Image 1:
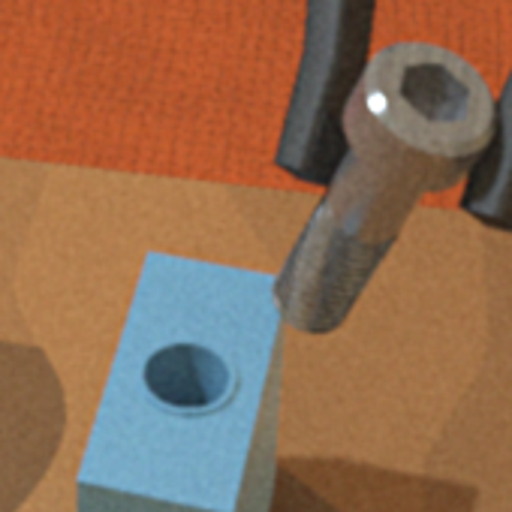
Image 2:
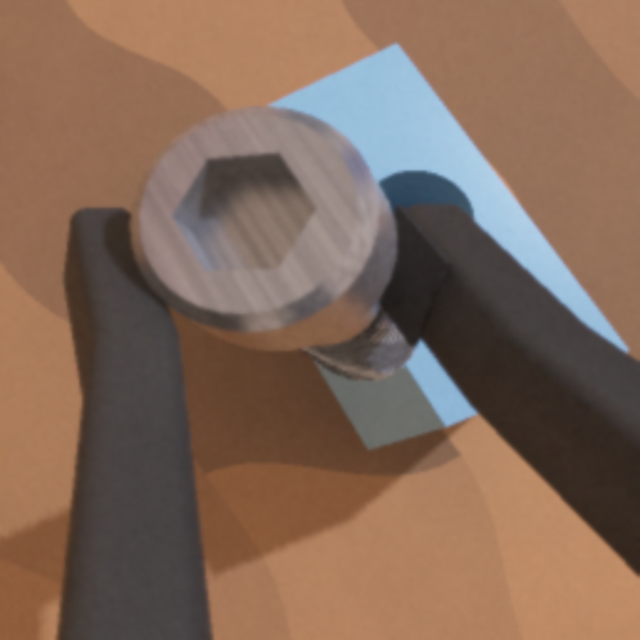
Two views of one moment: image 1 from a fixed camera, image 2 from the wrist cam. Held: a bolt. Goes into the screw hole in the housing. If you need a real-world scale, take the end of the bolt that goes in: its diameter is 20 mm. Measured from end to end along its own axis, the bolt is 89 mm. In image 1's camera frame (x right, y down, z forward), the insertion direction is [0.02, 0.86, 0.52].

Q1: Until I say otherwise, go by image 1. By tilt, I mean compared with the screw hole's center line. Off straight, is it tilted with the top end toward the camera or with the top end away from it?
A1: Top toward
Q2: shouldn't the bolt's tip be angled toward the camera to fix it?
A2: yes
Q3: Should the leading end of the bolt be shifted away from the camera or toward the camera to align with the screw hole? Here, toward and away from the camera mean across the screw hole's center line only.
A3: toward
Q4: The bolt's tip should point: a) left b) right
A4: b
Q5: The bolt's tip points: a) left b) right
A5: a
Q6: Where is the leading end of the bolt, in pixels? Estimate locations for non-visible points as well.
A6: (308, 301)
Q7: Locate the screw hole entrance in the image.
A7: (186, 375)
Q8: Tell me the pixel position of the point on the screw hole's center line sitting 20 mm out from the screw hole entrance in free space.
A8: (189, 317)
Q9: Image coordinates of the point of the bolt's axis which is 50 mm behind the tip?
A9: (376, 189)
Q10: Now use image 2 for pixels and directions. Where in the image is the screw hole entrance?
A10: (417, 216)
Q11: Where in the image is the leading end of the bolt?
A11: (362, 333)
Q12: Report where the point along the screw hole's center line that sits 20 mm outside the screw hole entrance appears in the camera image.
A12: (442, 187)
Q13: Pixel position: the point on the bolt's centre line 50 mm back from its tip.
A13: (307, 278)
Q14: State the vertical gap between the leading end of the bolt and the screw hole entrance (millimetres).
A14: 14 mm
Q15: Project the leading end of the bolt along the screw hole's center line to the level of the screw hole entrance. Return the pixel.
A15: (349, 344)
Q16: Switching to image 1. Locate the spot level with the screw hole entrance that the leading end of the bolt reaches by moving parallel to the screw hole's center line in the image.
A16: (305, 341)
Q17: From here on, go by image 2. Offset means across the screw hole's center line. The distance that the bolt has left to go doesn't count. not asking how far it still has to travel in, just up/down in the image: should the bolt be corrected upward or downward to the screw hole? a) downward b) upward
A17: b
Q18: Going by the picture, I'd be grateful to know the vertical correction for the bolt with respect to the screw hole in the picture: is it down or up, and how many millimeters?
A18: Up, 27 mm
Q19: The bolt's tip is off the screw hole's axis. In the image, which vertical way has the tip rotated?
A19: Down
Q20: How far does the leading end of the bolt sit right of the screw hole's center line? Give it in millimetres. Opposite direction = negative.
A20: -17
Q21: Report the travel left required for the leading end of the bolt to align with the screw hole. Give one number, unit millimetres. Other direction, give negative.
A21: -17
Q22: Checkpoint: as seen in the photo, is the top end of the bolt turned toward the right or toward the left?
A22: left
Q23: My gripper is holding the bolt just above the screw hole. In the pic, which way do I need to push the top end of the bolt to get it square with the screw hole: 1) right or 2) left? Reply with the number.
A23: 1
